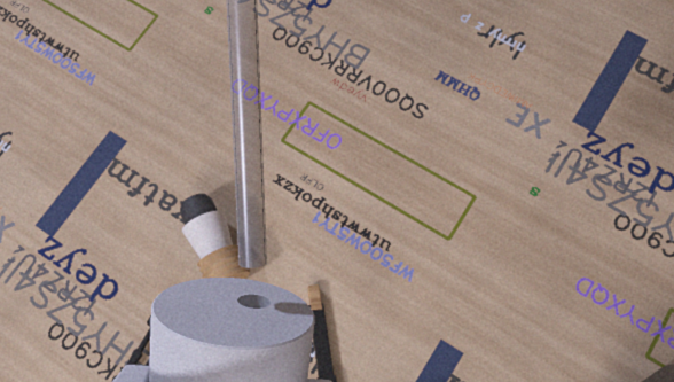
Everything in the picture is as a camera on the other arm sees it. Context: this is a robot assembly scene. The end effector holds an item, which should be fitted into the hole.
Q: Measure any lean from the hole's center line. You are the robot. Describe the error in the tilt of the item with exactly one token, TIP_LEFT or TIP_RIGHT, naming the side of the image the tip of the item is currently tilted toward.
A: TIP_RIGHT

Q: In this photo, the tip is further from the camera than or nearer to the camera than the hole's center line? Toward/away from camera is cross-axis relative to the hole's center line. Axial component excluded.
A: nearer

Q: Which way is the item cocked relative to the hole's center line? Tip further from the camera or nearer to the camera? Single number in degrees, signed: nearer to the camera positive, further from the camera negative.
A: 5

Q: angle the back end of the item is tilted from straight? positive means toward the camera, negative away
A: -5°

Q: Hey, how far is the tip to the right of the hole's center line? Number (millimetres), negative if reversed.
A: -0.9
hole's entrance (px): x=254, y=301
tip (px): x=253, y=263
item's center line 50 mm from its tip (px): x=243, y=36
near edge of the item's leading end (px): x=252, y=267
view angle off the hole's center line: 66°
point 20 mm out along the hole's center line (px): x=260, y=220
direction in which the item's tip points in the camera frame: [0.05, 0.97, 0.24]
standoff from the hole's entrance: 9.9 mm
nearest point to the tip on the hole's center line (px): x=257, y=262
